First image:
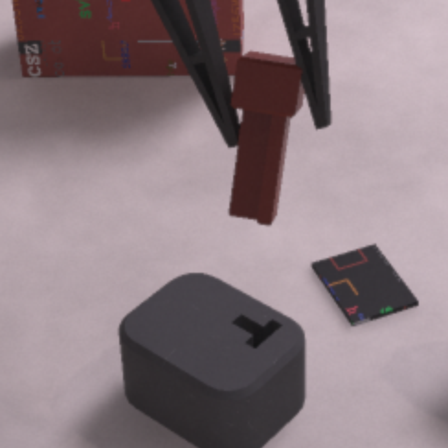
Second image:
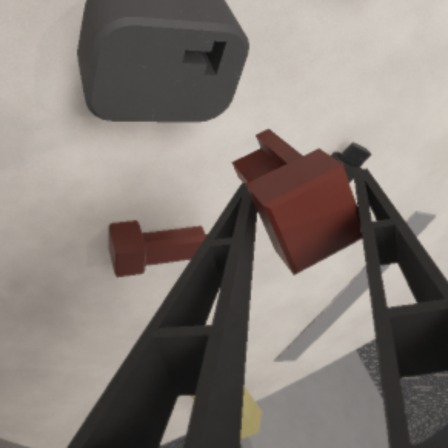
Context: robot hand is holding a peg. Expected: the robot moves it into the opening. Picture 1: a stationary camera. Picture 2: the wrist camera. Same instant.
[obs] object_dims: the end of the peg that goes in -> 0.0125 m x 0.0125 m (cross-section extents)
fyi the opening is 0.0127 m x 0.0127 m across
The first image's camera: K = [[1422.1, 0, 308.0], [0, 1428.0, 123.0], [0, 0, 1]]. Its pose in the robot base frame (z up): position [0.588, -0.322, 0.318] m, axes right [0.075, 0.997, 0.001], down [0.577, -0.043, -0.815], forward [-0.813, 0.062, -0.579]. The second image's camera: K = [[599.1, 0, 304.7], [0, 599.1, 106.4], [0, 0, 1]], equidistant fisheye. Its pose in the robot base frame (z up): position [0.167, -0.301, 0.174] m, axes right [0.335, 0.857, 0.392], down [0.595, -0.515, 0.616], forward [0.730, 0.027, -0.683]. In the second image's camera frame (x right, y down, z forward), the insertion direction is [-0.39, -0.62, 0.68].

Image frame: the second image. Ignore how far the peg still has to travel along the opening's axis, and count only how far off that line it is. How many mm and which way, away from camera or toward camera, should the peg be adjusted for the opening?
3.2 mm toward the camera.

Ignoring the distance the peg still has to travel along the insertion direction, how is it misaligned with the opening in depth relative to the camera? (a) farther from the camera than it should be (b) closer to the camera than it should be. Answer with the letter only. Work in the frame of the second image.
a

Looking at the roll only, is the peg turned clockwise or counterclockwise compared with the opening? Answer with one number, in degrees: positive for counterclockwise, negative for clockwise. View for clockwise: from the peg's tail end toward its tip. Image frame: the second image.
30

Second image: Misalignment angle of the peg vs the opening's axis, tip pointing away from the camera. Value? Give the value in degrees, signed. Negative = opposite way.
26

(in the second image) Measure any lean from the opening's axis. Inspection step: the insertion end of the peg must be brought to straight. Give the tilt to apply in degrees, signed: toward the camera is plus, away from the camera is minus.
26°

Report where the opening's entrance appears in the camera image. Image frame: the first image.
x=252, y=327

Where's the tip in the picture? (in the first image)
x=251, y=218

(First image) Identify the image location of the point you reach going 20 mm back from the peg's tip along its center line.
x=261, y=146

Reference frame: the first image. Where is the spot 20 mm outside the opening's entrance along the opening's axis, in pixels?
x=251, y=276

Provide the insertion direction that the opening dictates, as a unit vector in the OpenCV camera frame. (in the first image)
[0.00, 0.82, 0.58]

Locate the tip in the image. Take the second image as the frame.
x=255, y=158

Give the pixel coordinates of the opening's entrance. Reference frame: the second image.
x=202, y=57

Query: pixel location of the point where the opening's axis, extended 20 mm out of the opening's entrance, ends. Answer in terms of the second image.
x=221, y=96

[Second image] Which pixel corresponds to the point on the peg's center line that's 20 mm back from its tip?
x=279, y=183

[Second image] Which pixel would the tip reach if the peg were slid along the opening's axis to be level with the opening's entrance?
x=208, y=63

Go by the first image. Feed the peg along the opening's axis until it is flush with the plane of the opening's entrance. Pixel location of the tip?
x=254, y=335

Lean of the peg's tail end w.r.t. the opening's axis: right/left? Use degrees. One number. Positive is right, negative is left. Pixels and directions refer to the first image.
9

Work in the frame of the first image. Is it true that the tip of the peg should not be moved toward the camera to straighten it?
Yes

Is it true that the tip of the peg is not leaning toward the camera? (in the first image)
No
